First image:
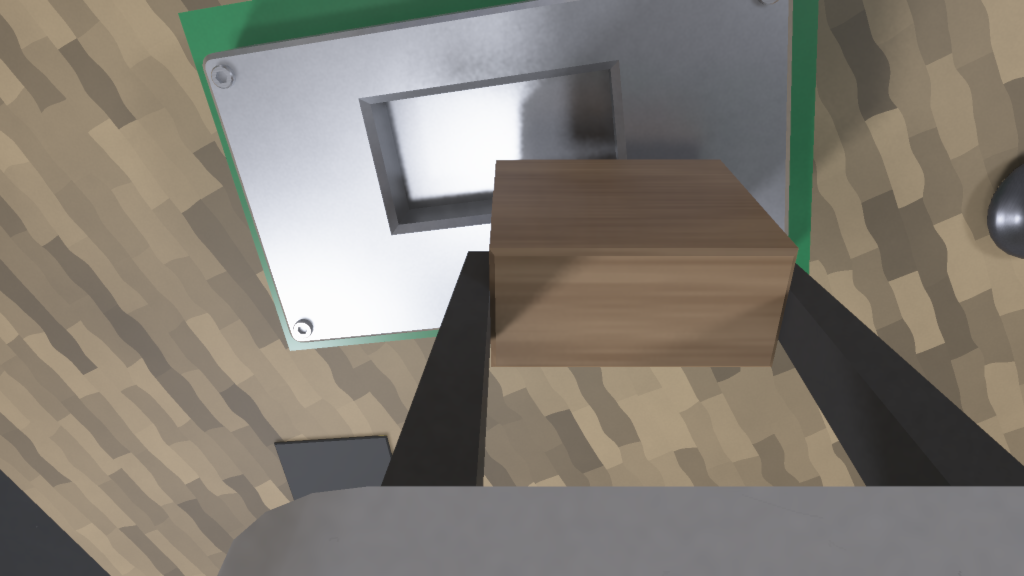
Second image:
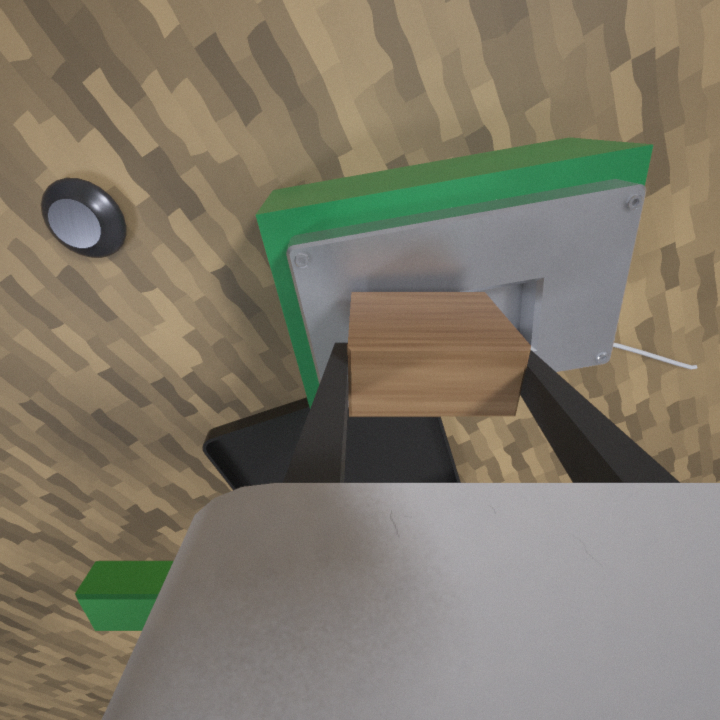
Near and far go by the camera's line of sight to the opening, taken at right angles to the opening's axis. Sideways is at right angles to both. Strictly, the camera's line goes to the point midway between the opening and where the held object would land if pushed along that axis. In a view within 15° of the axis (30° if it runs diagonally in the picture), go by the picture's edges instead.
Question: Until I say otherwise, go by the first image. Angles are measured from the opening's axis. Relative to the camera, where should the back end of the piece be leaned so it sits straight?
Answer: Toward the camera
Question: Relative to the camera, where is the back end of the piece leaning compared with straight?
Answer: Away from the camera
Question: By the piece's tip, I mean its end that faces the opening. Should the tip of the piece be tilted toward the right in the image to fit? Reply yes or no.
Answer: yes
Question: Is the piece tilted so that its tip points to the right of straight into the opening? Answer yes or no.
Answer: no
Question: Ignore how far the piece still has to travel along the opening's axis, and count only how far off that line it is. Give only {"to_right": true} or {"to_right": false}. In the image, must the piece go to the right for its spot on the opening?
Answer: {"to_right": false}
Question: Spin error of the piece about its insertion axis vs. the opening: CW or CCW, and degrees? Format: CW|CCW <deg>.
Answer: CW 8.8
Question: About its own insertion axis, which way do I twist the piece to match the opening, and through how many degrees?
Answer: Counterclockwise, through 8.8 degrees.
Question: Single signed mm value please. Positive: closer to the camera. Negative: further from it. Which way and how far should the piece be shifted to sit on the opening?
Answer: 8
